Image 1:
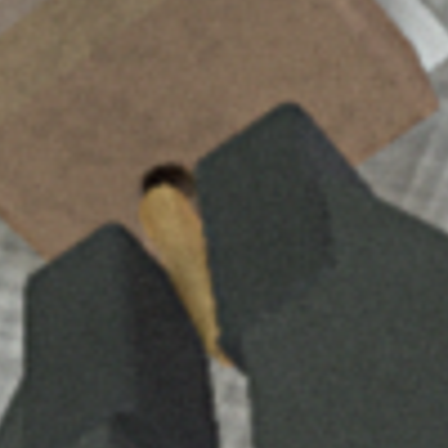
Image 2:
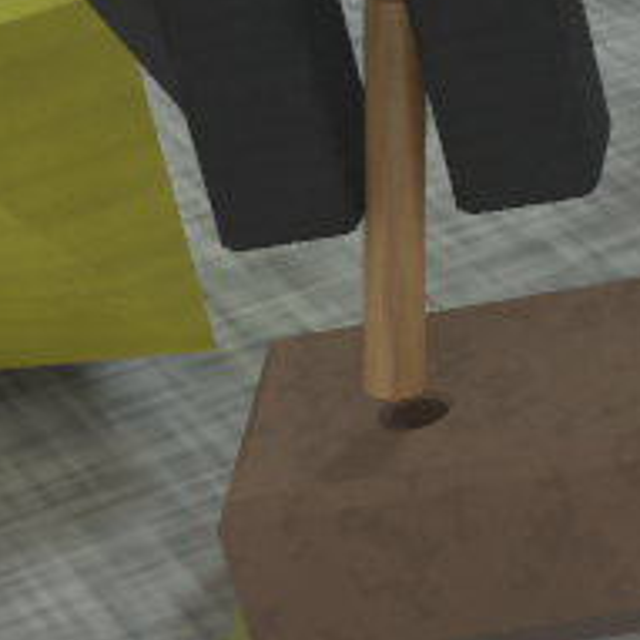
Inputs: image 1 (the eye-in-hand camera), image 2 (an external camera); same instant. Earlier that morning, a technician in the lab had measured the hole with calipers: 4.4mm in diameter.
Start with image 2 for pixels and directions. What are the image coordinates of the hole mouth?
(415, 410)
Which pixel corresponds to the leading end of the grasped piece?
(394, 393)
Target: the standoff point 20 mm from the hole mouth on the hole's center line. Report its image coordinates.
(344, 150)
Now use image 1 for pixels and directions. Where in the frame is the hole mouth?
(169, 189)
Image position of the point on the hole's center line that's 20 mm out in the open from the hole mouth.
(190, 330)
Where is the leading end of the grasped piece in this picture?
(162, 208)
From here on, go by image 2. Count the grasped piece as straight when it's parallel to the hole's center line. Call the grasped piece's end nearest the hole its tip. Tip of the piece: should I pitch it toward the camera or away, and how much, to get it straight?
Away, 3°
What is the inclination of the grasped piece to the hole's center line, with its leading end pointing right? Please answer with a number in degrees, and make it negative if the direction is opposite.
-14
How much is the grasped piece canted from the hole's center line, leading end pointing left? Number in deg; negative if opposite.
14
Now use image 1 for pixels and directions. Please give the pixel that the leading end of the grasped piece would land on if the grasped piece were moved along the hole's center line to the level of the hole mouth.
(161, 198)
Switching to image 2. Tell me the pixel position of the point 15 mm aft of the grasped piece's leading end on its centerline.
(395, 186)
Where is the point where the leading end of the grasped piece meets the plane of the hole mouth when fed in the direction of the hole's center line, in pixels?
(400, 414)
